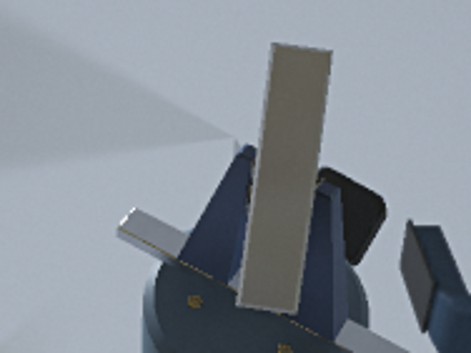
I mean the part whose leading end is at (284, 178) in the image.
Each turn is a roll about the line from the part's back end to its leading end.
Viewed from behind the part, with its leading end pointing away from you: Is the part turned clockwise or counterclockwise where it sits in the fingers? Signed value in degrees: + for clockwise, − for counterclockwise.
18
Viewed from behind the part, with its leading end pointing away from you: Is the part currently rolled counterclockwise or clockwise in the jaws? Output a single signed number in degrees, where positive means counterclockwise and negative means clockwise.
-18
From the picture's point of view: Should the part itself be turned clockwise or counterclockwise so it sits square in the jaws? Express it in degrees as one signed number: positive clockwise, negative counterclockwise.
18
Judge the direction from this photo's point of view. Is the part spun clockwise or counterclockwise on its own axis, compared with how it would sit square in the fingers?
Counterclockwise
